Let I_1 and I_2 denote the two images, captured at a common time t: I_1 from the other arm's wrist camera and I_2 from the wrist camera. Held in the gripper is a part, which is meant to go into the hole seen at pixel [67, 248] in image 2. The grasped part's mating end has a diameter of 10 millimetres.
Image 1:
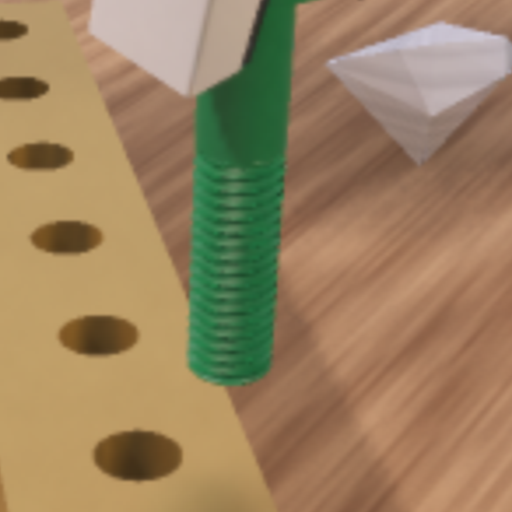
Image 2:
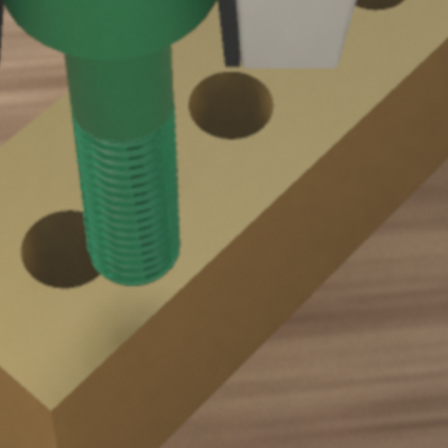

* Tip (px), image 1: [229, 364]
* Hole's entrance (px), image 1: [137, 455]
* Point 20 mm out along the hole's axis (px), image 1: [138, 304]
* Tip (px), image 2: [134, 248]
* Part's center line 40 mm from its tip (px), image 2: [115, 13]
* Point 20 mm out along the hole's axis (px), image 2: [54, 147]
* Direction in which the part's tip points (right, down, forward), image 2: [-0.04, 0.61, 0.79]
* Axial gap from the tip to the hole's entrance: 11 mm
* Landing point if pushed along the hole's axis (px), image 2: [137, 299]
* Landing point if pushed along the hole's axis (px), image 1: [225, 443]
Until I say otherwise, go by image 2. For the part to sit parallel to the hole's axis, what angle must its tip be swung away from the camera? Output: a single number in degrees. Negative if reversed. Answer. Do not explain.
-1.0
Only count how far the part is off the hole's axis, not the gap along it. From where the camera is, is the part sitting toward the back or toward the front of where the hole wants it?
front
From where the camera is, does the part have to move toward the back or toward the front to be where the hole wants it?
back
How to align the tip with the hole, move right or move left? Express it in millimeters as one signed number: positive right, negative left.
-7
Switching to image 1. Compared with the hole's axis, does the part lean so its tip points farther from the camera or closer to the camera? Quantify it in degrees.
Farther, 1.1°
